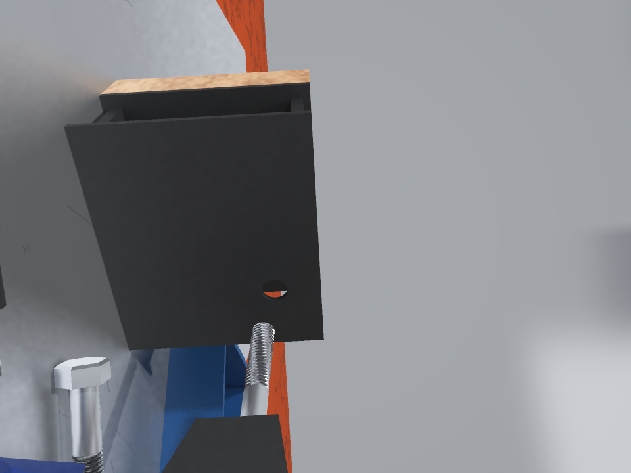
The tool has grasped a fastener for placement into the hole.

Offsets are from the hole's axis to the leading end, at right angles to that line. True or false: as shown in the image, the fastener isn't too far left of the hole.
False
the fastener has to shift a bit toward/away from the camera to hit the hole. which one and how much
toward, 9.5 mm
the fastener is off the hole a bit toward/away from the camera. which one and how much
away, 9.5 mm
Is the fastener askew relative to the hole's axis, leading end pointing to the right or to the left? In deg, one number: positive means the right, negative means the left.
1
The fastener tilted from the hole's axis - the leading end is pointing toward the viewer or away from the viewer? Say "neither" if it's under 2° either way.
Toward
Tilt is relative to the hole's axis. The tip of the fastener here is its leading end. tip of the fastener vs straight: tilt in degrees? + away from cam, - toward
-5°
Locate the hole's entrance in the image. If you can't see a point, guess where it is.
(274, 290)
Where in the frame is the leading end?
(263, 329)
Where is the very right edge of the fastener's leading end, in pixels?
(274, 330)
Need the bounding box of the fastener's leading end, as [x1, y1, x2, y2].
[252, 321, 274, 337]
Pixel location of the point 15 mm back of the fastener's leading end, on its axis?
(258, 373)
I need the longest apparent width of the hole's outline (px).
26 px
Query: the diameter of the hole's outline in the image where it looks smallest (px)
21 px
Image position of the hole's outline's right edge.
(287, 291)
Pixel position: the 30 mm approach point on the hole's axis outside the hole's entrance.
(268, 372)
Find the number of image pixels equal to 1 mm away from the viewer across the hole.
3.1
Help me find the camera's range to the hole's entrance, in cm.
14.5 cm
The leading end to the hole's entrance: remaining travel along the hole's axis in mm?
4.7 mm
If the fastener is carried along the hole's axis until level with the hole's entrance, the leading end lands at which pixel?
(264, 318)
